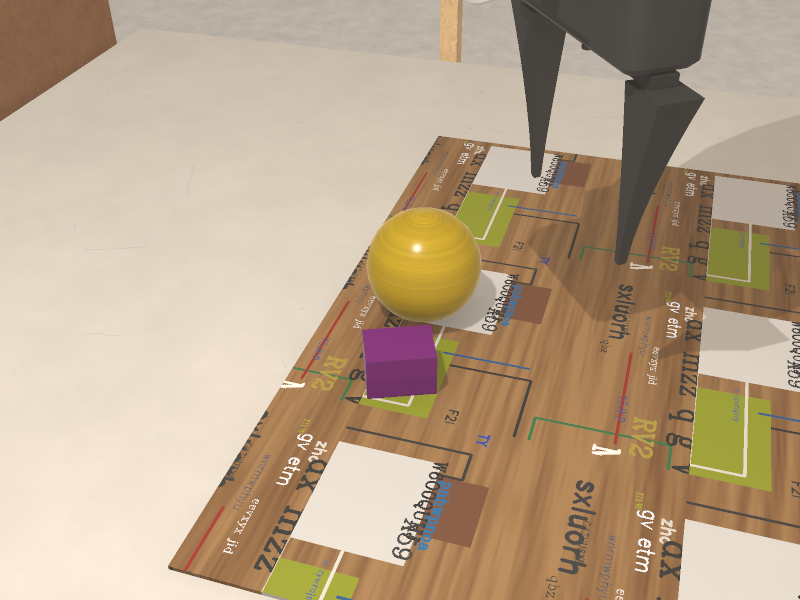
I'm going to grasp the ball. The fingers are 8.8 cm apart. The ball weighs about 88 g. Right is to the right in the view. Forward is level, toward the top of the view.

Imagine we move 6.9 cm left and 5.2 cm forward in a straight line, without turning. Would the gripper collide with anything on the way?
No.
